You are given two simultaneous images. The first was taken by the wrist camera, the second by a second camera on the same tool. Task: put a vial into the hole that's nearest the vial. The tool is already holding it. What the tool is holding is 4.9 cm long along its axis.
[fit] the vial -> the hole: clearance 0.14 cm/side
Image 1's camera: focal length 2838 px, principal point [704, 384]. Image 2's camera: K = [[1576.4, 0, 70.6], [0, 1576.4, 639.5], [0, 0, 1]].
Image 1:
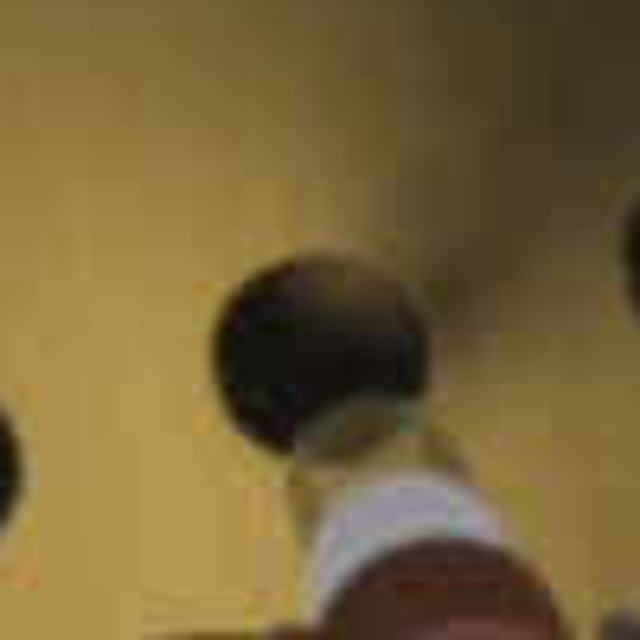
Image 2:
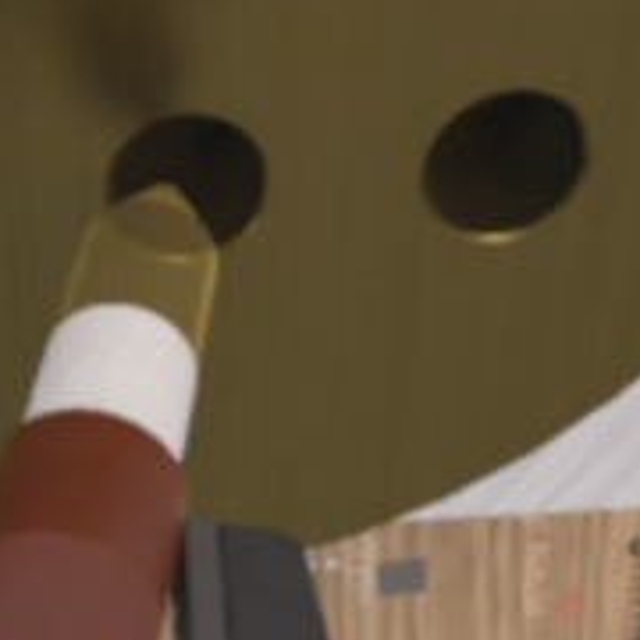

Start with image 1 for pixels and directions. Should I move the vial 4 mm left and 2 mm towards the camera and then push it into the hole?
No. Tilt the vial's back end 9 deg left and 4 deg away from the camera, pivoting on its leading end. Then make that move, and guide it straight in.
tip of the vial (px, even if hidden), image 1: [359, 437]
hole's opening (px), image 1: [319, 362]
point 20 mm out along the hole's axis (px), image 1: [290, 464]
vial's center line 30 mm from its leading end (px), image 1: [420, 606]
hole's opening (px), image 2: [187, 190]
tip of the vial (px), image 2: [164, 199]
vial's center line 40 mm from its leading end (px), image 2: [82, 515]
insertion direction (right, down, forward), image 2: [0.00, -0.72, 0.70]
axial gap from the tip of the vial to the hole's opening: 7 mm
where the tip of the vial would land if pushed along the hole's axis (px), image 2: [161, 156]
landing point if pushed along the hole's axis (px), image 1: [366, 403]
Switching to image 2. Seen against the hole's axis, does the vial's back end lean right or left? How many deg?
left, 10 deg
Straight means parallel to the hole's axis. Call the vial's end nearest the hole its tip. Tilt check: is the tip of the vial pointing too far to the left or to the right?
right
